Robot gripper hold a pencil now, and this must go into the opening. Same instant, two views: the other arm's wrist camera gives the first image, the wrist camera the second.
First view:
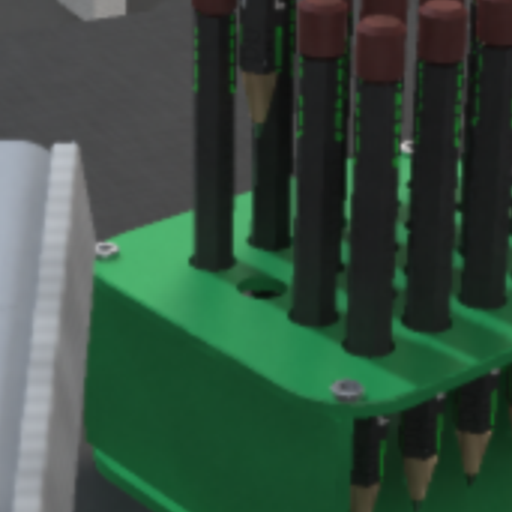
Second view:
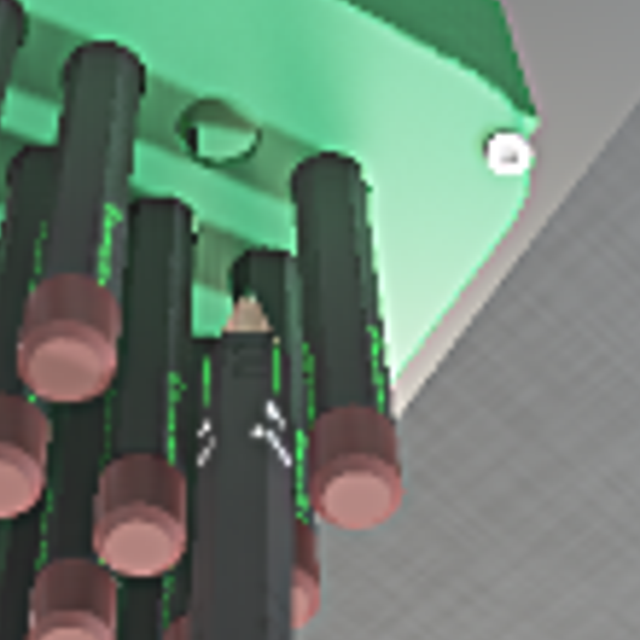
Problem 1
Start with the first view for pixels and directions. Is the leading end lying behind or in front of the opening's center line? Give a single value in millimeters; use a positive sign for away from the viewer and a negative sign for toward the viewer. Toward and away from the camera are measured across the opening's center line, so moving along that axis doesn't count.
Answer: 4.7

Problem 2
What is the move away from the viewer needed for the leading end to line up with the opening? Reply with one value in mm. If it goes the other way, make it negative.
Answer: -4.7

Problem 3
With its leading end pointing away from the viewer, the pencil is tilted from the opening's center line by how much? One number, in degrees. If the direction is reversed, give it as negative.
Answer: 1

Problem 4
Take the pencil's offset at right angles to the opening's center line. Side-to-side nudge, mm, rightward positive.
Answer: 1.1 mm

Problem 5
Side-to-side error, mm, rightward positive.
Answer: -1.1 mm

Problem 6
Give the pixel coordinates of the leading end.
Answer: x=257, y=137

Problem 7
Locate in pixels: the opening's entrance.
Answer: x=262, y=287

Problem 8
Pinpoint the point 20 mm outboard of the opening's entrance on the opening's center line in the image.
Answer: x=264, y=175

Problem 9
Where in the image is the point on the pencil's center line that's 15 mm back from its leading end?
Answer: x=260, y=49

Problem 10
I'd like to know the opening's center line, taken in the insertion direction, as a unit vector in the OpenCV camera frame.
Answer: [-0.03, 0.92, 0.39]

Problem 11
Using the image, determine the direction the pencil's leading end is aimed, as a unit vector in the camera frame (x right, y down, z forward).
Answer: [-0.04, 0.91, 0.40]

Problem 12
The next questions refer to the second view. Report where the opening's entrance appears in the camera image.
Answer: x=218, y=133

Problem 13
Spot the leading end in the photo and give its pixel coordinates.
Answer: x=247, y=292

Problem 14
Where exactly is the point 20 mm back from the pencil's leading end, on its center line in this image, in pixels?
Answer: x=245, y=414

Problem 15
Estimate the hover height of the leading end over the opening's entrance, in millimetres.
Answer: 24.6

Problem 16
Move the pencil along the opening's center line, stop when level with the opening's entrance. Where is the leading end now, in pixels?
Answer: x=245, y=168

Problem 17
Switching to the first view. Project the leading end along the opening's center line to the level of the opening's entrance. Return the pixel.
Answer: x=255, y=274
